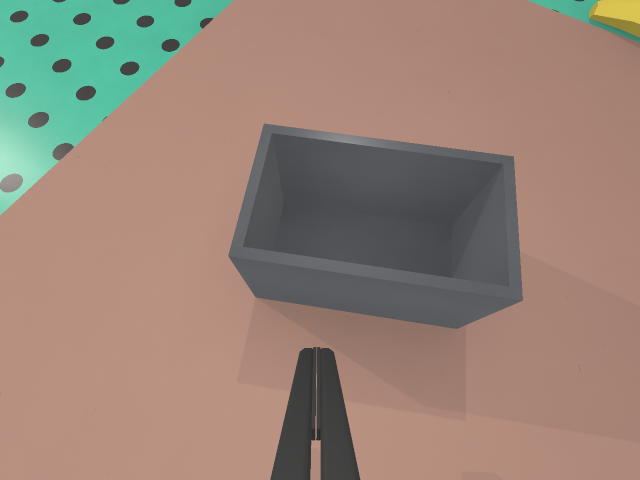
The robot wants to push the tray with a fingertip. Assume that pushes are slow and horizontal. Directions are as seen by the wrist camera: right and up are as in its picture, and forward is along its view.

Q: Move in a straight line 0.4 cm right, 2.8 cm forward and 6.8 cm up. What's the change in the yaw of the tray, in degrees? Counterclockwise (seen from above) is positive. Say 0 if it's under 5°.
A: -42
